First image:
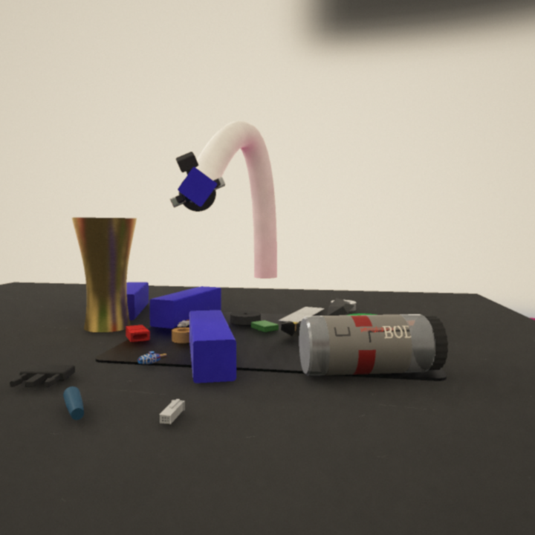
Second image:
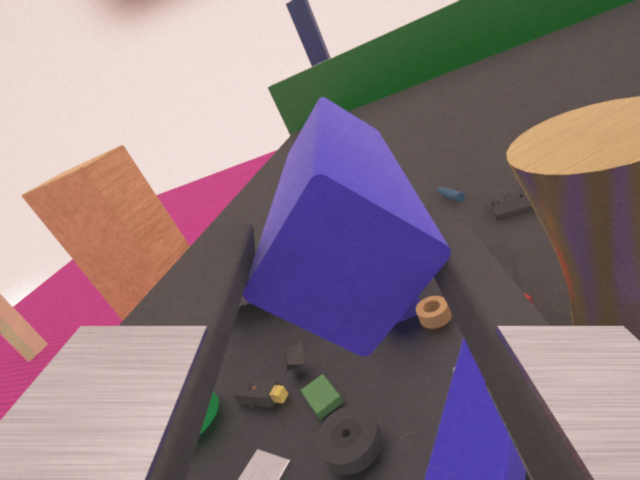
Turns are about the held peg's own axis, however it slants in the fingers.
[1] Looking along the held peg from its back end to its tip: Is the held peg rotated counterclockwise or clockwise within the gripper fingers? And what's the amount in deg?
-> 30 degrees clockwise
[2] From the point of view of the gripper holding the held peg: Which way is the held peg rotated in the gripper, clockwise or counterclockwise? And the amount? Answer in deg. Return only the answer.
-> 30 degrees clockwise
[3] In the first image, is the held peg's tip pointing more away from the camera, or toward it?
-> toward
